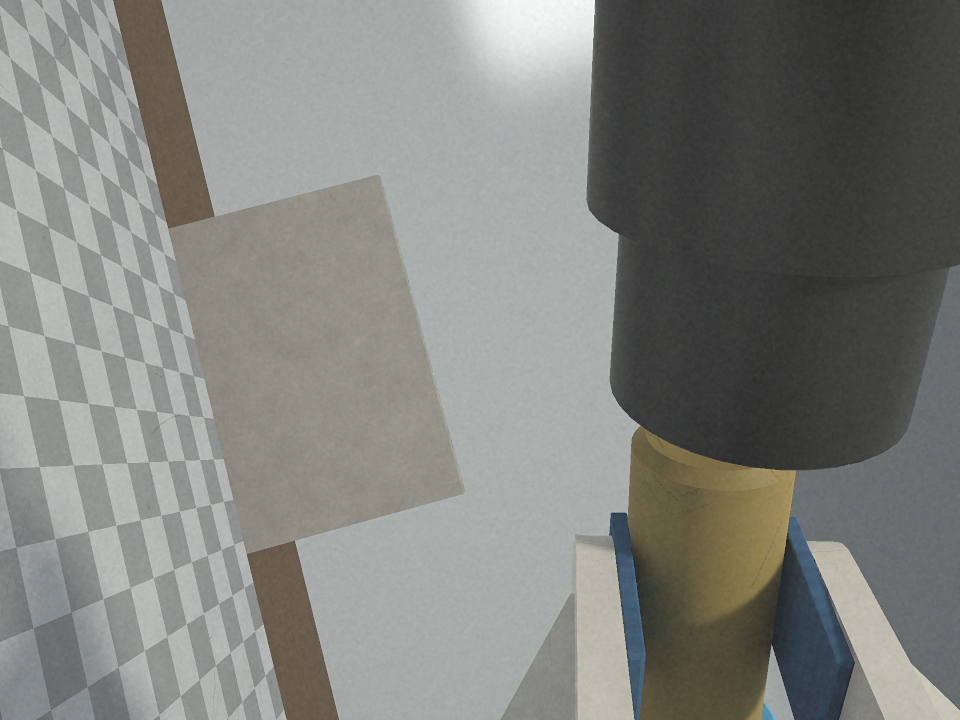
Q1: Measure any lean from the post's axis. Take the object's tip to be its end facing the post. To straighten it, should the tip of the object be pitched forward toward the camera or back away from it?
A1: The tip should be pitched forward toward the camera.
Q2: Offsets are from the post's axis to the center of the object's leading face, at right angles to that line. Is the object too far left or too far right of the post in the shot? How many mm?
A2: Right, 3.6 mm
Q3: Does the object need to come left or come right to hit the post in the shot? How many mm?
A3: Left, 3.6 mm
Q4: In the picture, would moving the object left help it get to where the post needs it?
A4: Yes
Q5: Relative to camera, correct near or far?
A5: Far
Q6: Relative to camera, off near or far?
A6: Near
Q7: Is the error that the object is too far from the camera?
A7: No
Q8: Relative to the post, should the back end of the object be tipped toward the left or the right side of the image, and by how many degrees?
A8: Toward the left side, 2 degrees
